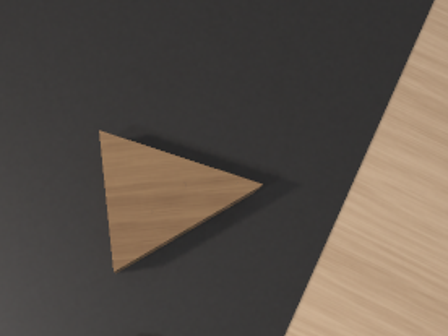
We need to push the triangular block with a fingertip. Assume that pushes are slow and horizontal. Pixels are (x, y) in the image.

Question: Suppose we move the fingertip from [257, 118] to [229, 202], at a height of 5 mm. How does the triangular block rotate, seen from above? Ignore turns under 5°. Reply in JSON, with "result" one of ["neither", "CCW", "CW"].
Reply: {"result": "CW"}
